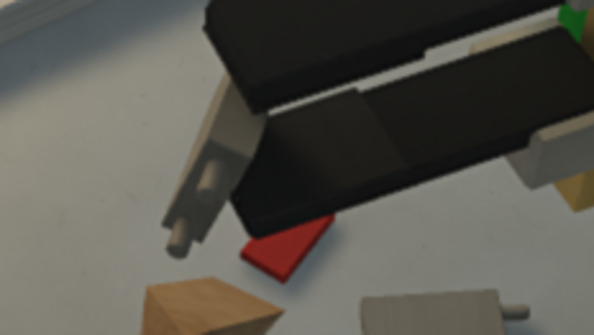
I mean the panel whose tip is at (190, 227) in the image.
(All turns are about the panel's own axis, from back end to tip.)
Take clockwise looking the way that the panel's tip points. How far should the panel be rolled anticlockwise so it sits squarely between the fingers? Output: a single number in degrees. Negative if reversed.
-18
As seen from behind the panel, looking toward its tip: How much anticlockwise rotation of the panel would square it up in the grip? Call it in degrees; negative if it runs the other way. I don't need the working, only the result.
-18
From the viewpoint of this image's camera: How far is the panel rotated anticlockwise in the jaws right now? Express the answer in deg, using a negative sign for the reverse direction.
-18
